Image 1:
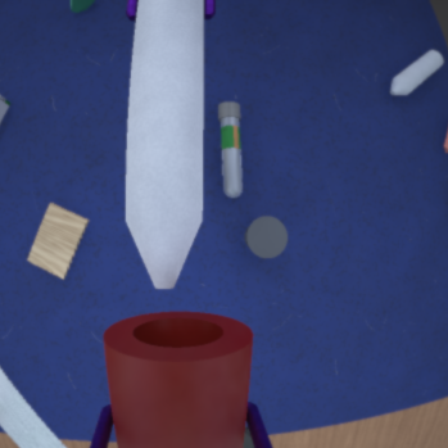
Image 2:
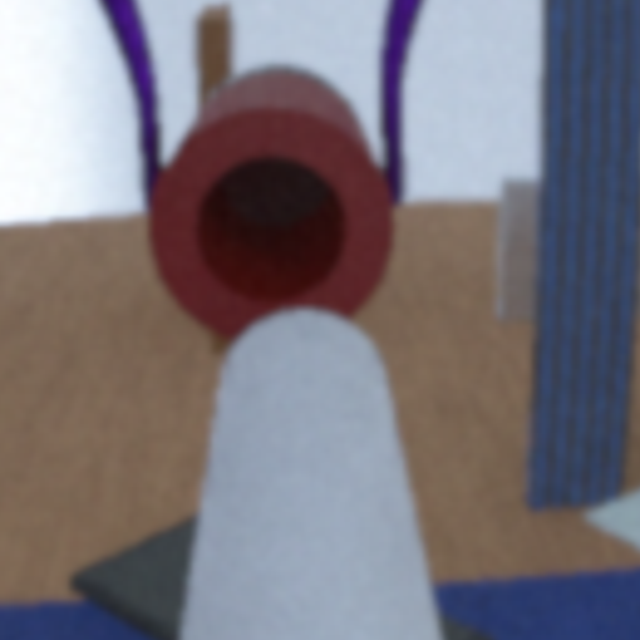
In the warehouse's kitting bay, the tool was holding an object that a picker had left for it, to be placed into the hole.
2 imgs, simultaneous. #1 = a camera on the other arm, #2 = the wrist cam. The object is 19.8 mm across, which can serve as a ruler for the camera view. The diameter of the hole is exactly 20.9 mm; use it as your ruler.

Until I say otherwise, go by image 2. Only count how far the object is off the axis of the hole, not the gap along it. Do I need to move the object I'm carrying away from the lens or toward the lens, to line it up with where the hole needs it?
I need to move it toward the lens.

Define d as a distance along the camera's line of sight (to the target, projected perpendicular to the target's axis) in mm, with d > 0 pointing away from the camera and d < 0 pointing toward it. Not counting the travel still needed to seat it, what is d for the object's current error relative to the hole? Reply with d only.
14

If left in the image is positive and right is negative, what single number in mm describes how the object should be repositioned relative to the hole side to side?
+5 mm
